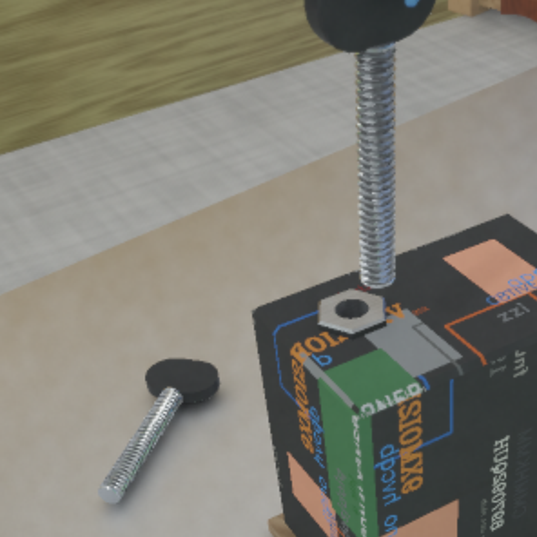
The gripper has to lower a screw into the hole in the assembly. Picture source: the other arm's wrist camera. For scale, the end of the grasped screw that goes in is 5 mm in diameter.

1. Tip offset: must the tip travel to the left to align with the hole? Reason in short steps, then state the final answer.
Tip at (377, 279), hole at (351, 308)
Gap along the axis ≈ 12.1 mm
Pushed straight in, it lands at (381, 349)
Its miss has a component of 26.9 px to the right
Scale that way ≈ 6.63 px/mm
Offset = 26.9 / 6.63 = 4.1 mm
Final answer: yes
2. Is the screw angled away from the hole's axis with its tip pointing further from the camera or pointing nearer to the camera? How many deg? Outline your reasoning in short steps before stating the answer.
Tip at (377, 279)
30 mm back along its center line: (375, 62)
If it were straight, that would be at (366, 60)
The difference has a component of 1.9 px nearer to the camera
At about 3.37 px/mm, that's 1.9 / 3.37 = 0.6 mm
Its upper end leans asin(0.6 / 30) = 1° that way, so its tip points further from the camera
Final answer: further, 1 deg
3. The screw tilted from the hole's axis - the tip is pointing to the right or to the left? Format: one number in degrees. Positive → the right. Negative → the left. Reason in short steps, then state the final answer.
Tip at (377, 279)
30 mm back along its center line: (375, 62)
If it were straight, that would be at (366, 60)
The difference has a component of 9.0 px to the right
At about 8.47 px/mm, that's 9.0 / 8.47 = 1.1 mm
Its upper end leans asin(1.1 / 30) = 2° that way, so its tip points to the left
Final answer: -2
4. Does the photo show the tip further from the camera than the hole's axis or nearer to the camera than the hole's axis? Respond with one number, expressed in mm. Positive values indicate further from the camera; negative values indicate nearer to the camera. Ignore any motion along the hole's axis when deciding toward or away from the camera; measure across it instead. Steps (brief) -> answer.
Tip at (377, 279), hole at (351, 308)
Gap along the axis ≈ 12.1 mm
Pushed straight in, it lands at (381, 349)
Its miss has a component of 42.9 px nearer to the camera
Scale that way ≈ 3.87 px/mm
Offset = 42.9 / 3.87 = 11.1 mm
Final answer: -11.1
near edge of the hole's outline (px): (352, 318)
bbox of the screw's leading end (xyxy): [360, 269, 394, 289]
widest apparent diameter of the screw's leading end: 35 px
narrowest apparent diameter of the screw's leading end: 20 px
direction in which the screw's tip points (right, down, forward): [0.00, 0.70, 0.71]
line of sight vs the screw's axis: 56 deg
